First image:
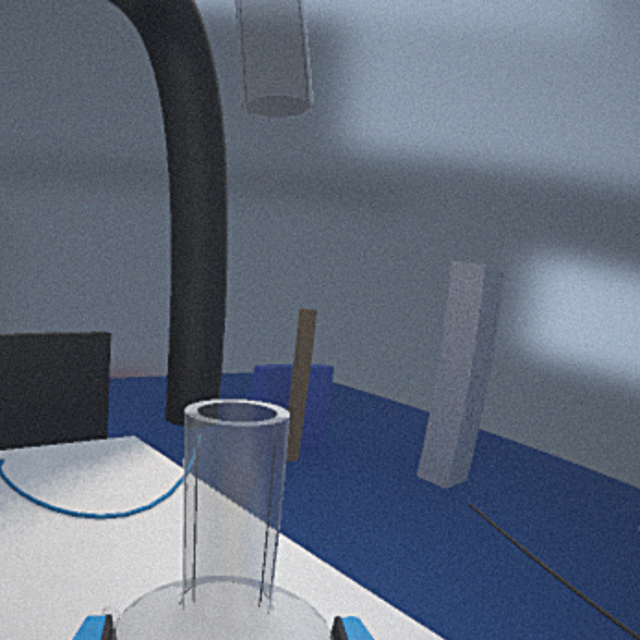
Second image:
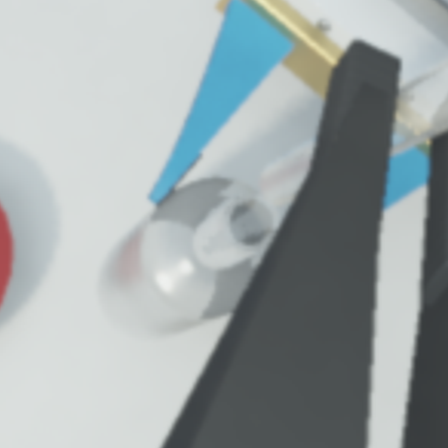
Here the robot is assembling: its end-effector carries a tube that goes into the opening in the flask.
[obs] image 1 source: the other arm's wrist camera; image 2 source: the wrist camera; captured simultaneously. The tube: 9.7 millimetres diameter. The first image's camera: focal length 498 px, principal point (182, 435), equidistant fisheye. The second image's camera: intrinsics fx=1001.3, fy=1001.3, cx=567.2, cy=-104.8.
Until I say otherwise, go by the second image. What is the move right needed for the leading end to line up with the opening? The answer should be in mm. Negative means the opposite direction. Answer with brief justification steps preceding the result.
Leading end at (282, 182), opening at (251, 222)
Gap along the axis ≈ 42.2 mm
Pushed straight in, it lands at (231, 216)
Its miss has a component of 20.8 px left
Scale that way ≈ 4.09 px/mm
Offset = 20.8 / 4.09 = 5.1 mm
Answer: +5.1
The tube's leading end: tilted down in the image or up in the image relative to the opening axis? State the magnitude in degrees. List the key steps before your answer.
Leading end at (282, 182)
50 mm back along its center line: (372, 135)
If it were straight, that would be at (366, 126)
The difference has a component of 7.4 px down in the image
At about 5.62 px/mm, that's 7.4 / 5.62 = 1.3 mm
Its rear end leans asin(1.3 / 50) = 1° that way, so its leading end points up in the image
Answer: 1° up
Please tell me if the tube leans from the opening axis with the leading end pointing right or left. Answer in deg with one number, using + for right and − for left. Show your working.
Leading end at (282, 182)
50 mm back along its center line: (372, 135)
If it were straight, that would be at (366, 126)
The difference has a component of 6.5 px right
At about 5.41 px/mm, that's 6.5 / 5.41 = 1.2 mm
Its rear end leans asin(1.2 / 50) = 1° that way, so its leading end points left
Answer: -1
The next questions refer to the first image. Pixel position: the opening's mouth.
(237, 411)
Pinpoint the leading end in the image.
(277, 106)
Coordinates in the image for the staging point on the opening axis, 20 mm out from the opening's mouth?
(241, 260)
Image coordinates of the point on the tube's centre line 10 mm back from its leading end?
(273, 45)
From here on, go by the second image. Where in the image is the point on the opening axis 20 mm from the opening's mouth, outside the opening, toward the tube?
(275, 207)
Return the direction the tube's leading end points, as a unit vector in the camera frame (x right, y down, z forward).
[-0.53, 0.38, 0.75]
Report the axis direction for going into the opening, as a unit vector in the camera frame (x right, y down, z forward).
[-0.51, 0.41, 0.75]
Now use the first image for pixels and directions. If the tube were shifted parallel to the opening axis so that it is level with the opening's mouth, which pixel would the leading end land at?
(270, 408)
